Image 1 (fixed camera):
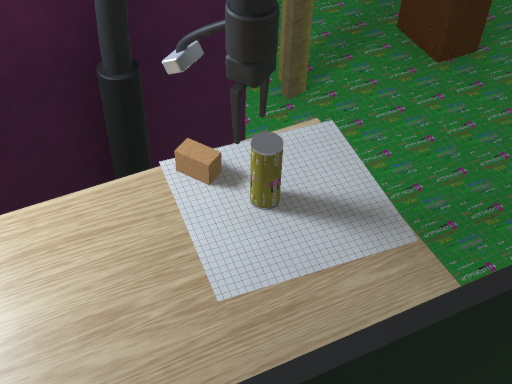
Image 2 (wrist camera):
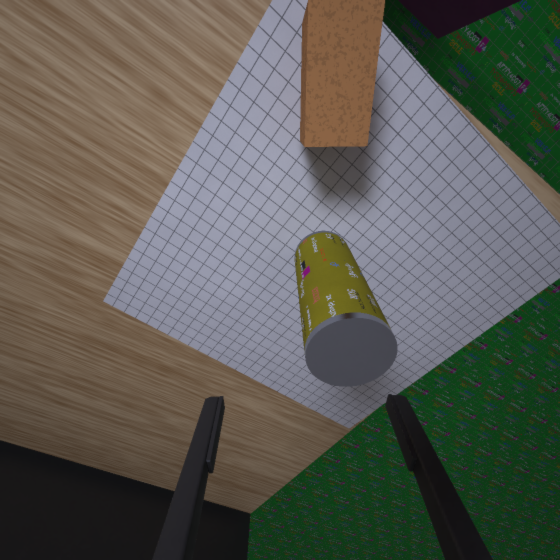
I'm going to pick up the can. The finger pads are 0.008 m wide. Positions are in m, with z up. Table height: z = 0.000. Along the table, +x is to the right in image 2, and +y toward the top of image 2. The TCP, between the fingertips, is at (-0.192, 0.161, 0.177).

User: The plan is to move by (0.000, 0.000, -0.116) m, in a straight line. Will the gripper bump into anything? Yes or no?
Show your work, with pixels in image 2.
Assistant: Path of the gripper's tip: (305, 400) to (293, 272)
Height above the table: 0.177 m to 0.061 m
After 0.043 m, a finger hits the can at (364, 329).
Answer: Yes
